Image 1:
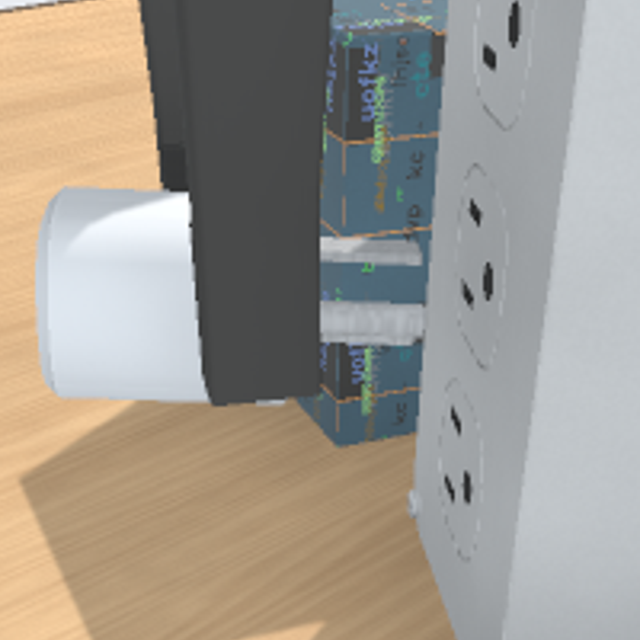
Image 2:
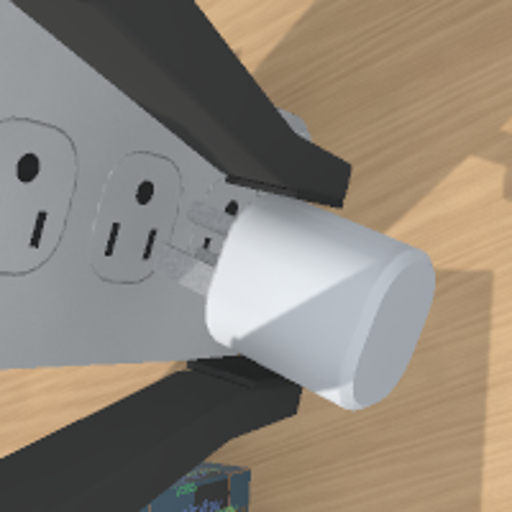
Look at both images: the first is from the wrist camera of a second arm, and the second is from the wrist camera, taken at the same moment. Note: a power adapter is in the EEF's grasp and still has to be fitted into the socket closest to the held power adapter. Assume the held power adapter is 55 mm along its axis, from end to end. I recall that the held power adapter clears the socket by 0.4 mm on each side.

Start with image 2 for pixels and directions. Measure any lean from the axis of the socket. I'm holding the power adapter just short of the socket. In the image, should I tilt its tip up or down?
Down

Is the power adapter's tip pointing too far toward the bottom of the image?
No

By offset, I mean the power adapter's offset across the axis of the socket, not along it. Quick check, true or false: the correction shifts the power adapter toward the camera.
True

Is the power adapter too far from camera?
Yes

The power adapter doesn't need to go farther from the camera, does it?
No, it doesn't.

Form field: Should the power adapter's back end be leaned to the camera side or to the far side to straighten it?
The back end should be leaned 2° to the far side.

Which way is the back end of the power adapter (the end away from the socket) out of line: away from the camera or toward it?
Toward it
